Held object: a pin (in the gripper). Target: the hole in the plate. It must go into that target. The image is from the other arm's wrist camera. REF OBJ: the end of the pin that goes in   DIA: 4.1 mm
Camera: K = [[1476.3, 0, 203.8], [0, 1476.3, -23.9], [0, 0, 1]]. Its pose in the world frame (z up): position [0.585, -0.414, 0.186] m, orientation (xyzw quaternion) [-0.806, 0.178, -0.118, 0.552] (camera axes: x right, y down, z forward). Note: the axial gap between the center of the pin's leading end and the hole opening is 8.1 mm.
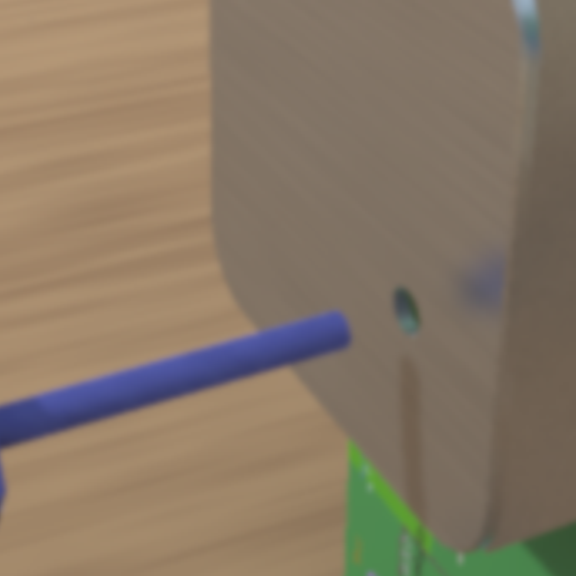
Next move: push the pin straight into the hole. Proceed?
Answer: Yes. It's lined up and straight, so slide it straight in.
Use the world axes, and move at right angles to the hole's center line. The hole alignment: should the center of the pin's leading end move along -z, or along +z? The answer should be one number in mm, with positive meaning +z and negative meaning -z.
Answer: 0.0
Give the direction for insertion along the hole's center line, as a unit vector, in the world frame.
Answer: [1.00, 0.00, 0.00]
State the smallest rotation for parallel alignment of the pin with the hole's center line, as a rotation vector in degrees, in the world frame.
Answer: [0, 0, 0]
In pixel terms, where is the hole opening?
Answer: (406, 310)
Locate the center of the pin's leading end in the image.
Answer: (341, 329)
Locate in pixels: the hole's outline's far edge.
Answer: (395, 314)
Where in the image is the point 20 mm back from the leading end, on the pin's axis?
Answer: (167, 379)
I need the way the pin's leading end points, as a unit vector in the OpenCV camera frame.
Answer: [0.91, -0.16, 0.39]
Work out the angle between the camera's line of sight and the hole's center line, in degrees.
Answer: 62.6
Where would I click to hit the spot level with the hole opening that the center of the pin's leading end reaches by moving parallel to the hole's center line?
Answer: (406, 310)
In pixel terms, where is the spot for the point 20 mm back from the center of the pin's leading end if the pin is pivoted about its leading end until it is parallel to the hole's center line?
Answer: (167, 379)
